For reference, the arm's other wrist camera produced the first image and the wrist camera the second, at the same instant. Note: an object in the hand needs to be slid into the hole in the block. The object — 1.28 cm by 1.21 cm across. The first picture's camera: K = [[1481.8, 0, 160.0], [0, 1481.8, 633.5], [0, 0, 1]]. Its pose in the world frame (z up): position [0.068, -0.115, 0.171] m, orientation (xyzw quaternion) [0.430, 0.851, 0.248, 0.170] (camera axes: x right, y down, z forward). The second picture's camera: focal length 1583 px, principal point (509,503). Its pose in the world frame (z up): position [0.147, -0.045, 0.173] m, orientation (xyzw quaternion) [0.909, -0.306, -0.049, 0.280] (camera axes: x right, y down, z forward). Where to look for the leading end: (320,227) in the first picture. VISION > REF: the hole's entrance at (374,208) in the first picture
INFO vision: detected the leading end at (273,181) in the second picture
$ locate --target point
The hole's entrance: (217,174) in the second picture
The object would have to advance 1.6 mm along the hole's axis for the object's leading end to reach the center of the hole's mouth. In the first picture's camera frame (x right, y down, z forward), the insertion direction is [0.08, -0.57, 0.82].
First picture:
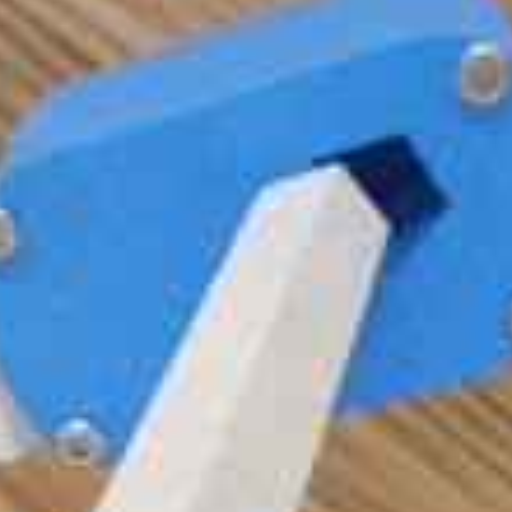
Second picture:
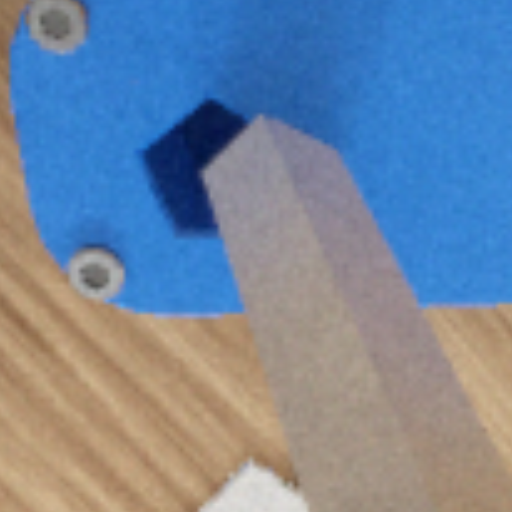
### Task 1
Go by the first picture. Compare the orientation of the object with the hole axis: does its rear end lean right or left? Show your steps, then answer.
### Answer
Leading end at (320,227)
30 mm back along its center line: (258,375)
If it were straight, that would be at (324,356)
The difference has a component of 67.8 px left
At about 12.46 px/mm, that's 67.8 / 12.46 = 5.4 mm
Its rear end leans asin(5.4 / 30) = 10° that way, so its leading end points right
So: Left
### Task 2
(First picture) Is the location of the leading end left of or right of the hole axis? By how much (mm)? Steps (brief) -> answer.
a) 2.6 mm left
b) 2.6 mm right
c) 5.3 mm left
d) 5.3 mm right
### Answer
Leading end at (320,227), hole at (374,208)
Gap along the axis ≈ 1.6 mm
Pushed straight in, it lands at (320,222)
Its miss has a component of 54.9 px left
Scale that way ≈ 10.43 px/mm
Offset = 54.9 / 10.43 = 5.3 mm
So: c
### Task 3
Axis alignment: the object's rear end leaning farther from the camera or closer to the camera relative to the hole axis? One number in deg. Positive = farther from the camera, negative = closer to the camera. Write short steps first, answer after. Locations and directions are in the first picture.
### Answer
Leading end at (320,227)
30 mm back along its center line: (258,375)
If it were straight, that would be at (324,356)
The difference has a component of 14.7 px farther from the camera
At about 11.47 px/mm, that's 14.7 / 11.47 = 1.3 mm
Its rear end leans asin(1.3 / 30) = 2° that way, so its leading end points closer to the camera
So: 2
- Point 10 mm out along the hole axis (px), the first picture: (378,245)
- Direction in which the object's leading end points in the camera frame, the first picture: [0.25, -0.61, 0.75]
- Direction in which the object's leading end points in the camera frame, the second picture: [-0.27, -0.52, 0.81]
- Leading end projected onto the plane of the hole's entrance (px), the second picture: (274,175)
